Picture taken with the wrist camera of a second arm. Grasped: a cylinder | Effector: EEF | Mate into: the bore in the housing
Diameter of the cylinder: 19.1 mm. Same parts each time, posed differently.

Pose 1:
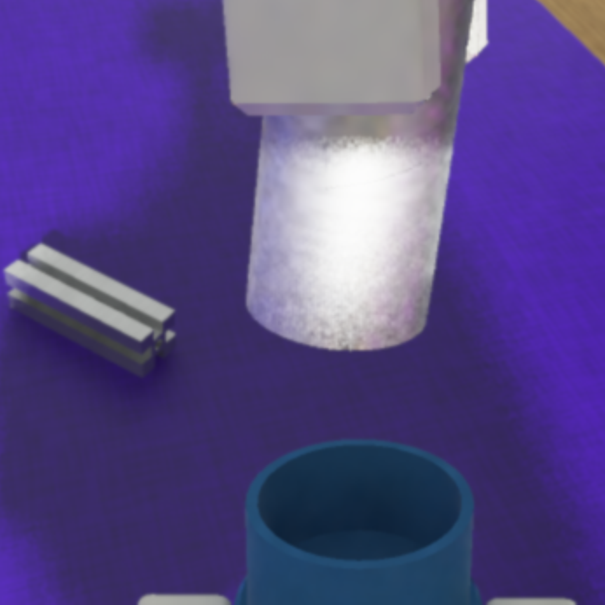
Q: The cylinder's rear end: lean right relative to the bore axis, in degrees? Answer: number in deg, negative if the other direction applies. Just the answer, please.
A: 6
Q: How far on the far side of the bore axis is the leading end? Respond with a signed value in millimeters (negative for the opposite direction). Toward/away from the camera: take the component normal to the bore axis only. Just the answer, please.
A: 5
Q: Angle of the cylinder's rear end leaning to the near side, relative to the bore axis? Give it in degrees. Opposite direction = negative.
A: 3
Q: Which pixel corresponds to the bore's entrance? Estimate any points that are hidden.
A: (360, 497)
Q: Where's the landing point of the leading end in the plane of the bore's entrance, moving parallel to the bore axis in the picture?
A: (336, 469)
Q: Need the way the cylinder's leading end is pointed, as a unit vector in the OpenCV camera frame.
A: [-0.12, 0.94, 0.32]

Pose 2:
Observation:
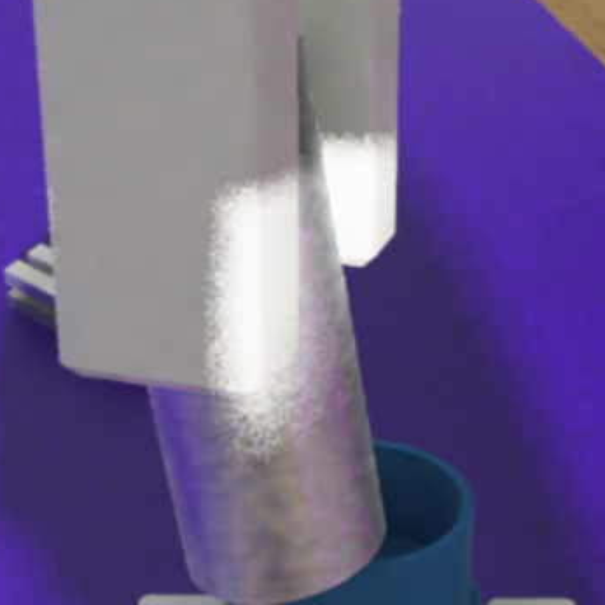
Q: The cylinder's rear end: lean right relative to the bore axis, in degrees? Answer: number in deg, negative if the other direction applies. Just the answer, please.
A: -9
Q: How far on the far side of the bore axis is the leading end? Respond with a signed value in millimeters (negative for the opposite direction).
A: -10
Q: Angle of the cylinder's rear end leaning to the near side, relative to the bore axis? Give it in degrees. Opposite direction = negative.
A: -2
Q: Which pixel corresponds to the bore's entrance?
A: (360, 497)
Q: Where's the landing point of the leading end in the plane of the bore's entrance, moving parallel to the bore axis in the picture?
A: (287, 556)
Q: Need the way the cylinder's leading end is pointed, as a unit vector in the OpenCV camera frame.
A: [0.15, 0.96, 0.24]
